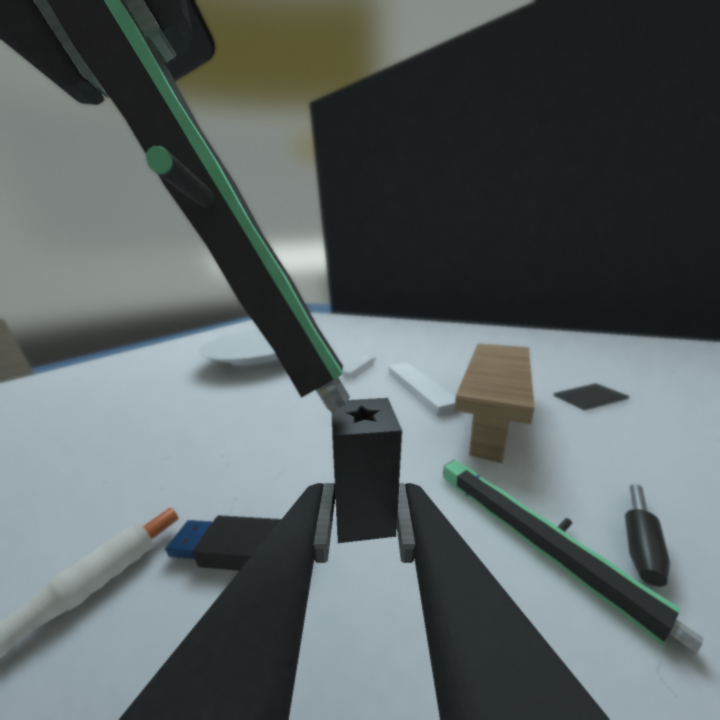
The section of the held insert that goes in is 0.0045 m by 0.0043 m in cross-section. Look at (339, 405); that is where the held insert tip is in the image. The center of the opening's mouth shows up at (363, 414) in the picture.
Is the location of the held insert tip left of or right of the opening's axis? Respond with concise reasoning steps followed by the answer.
Tip at (339, 405), opening at (363, 414)
Gap along the axis ≈ 2.5 mm
Pushed straight in, it lands at (339, 418)
Its miss has a component of 23.8 px left
Scale that way ≈ 5.76 px/mm
Offset = 23.8 / 5.76 = 4.1 mm
Answer: left
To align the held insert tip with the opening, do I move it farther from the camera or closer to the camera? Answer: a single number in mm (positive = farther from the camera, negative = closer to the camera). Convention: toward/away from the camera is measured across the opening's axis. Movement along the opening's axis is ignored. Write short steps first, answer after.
Tip at (339, 405), opening at (363, 414)
Gap along the axis ≈ 2.5 mm
Pushed straight in, it lands at (339, 418)
Its miss has a component of 3.4 px closer to the camera
Scale that way ≈ 2.98 px/mm
Offset = 3.4 / 2.98 = 1.1 mm
Answer: 1.1
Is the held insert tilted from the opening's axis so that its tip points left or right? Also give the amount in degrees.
right, 29°
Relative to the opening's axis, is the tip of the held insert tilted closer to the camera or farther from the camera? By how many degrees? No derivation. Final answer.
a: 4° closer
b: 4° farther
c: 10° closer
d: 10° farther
c
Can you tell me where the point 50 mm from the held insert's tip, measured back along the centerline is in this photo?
(146, 92)
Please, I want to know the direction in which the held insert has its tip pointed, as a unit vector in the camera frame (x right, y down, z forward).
[0.49, 0.85, 0.21]
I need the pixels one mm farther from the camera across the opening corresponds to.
2.9
